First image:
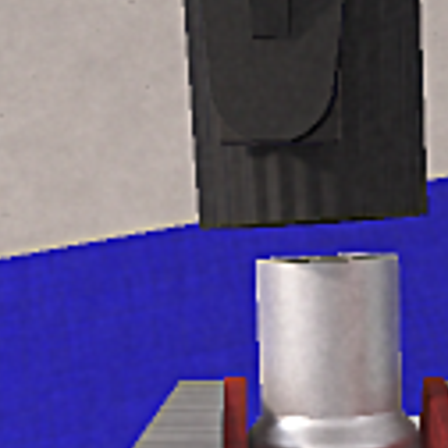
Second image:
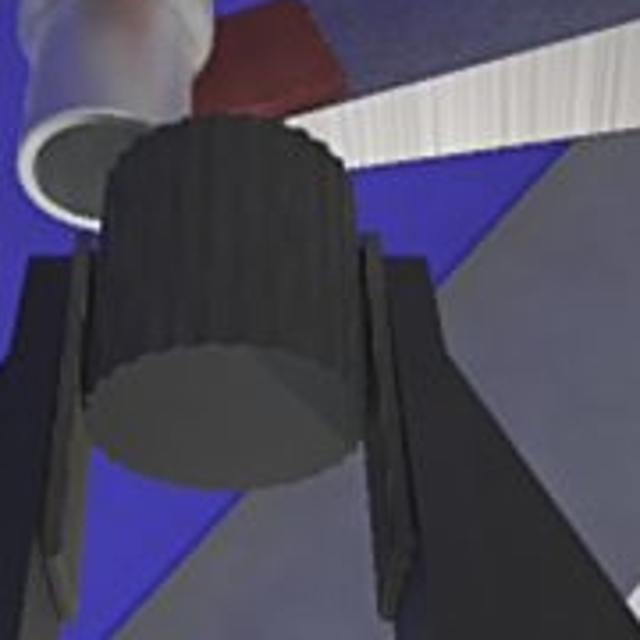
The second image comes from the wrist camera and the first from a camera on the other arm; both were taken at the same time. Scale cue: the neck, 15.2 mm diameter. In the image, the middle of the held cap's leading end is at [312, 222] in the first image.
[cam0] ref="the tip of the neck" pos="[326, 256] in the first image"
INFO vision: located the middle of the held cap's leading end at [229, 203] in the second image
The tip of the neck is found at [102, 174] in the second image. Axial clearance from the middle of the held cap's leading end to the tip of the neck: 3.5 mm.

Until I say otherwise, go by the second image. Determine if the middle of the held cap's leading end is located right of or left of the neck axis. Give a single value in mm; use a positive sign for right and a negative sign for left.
11.2

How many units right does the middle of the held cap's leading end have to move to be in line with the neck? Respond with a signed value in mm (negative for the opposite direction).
-11.2

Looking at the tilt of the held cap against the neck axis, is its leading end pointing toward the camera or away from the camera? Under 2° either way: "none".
none

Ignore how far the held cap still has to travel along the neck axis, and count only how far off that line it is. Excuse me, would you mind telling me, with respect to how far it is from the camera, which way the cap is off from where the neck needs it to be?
Too near the camera

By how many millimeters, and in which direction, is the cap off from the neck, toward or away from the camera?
0.9 mm toward the camera
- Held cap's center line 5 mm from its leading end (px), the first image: [310, 169]
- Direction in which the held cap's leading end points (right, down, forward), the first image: [0.06, 0.98, 0.17]
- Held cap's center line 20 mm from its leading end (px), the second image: [226, 400]
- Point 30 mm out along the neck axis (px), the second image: [77, 471]
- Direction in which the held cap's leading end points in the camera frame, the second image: [0.01, -0.83, 0.56]
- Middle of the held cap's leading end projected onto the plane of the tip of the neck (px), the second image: [229, 174]
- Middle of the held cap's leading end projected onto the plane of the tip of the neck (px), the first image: [314, 259]
